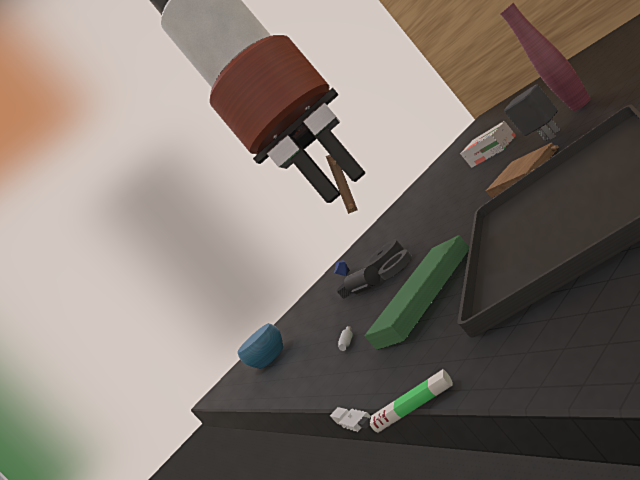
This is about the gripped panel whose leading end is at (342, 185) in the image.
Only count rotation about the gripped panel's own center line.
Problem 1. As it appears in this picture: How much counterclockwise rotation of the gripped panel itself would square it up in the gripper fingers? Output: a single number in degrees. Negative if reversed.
19

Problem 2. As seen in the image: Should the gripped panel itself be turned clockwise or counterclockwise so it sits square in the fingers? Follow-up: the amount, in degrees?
counterclockwise, 19°
